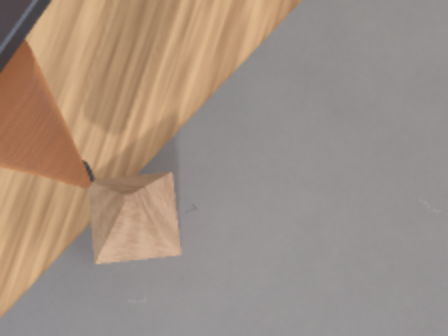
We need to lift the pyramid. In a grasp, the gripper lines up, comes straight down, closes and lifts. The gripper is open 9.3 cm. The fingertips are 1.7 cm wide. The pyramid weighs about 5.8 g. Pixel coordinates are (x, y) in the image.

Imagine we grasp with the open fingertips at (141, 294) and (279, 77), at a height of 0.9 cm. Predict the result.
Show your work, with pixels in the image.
Way in: clear.
The fingers overlap it by 0.6 cm from their tips.
They only catch its edge, so the first finger pushes it aside.
Answer: A finger catches its edge, and pushes it aside.
